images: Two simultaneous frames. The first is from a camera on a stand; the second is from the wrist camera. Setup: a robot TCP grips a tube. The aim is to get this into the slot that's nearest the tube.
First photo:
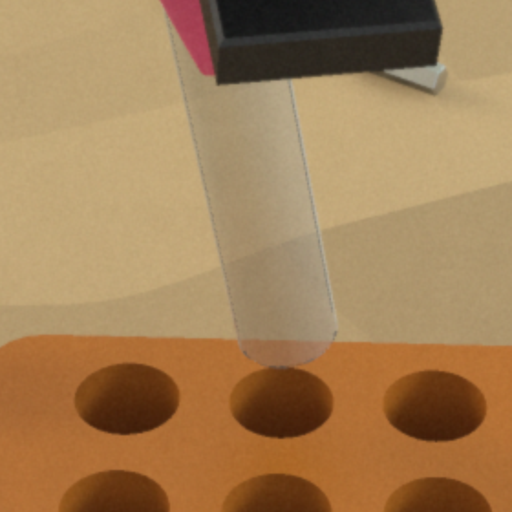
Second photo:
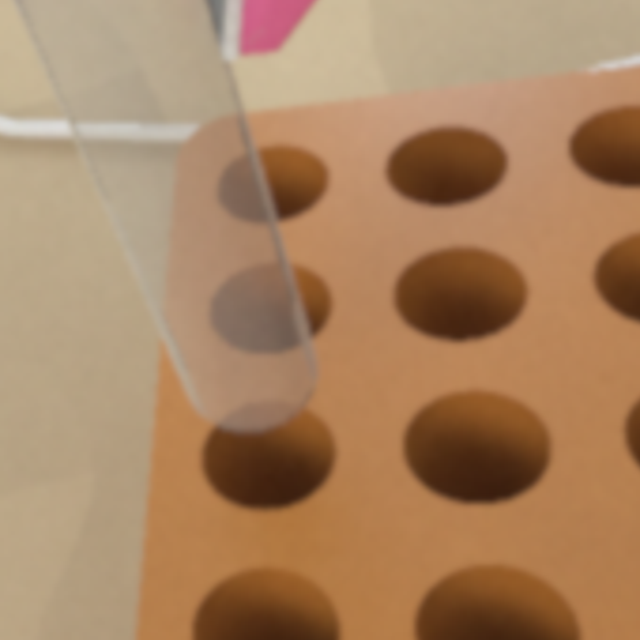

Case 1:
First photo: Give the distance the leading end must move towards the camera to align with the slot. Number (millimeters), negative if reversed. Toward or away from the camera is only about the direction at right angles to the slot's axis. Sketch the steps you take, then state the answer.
The first photo: leading end at (288, 337), slot at (281, 402)
The second photo: leading end at (252, 376), slot at (267, 454)
Let g be the gap along the axis, d the offset away from the first photo's camera, and s the offset to the right in the first photo
s ≈ 0.9 mm
In the first photo it looks 8.5 mm out along the axis: 0.73 g + 0.68 d = 8.5
In the second photo it looks 0.6 mm across the axis (right is positive): -0.98 d + 0.21 s = 0.6
Solving: g = 12.0 mm, d = -0.4 mm
=> -0.4

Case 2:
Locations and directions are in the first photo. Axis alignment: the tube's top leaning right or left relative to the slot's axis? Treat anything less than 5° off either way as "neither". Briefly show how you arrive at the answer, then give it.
Leading end at (288, 337)
30 mm back along its center line: (251, 156)
If it were straight, that would be at (291, 155)
The difference has a component of 40.1 px left
At about 8.1 px/mm, that's 40.1 / 8.1 = 5.0 mm
Its top leans asin(5.0 / 30) = 10° that way, so its leading end points right
=> left

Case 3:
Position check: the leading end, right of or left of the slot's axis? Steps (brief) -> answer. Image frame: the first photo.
Leading end at (288, 337), slot at (281, 402)
Gap along the axis ≈ 12.0 mm
Pushed straight in, it lands at (287, 404)
Its miss has a component of 6.4 px right
Scale that way ≈ 7.4 px/mm
Offset = 6.4 / 7.4 = 0.9 mm
=> right
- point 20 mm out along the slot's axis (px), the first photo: (282, 289)
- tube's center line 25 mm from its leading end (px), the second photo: (201, 238)
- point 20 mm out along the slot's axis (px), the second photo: (234, 332)
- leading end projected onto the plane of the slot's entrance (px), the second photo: (271, 447)

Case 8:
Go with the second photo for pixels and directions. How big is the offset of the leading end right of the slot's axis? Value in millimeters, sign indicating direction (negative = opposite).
0.6

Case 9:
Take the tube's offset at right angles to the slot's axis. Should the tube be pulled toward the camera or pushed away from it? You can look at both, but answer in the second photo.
pulled

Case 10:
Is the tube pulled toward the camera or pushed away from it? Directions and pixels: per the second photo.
pushed
